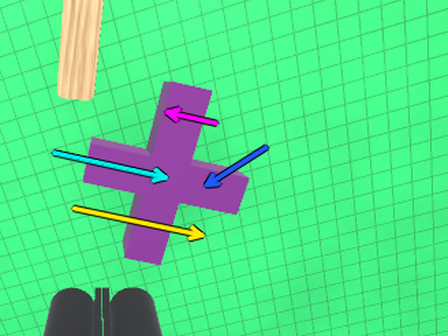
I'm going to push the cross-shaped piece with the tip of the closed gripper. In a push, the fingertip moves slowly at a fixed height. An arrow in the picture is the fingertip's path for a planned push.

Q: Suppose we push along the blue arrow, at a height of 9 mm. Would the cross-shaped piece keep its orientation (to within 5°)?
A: No.
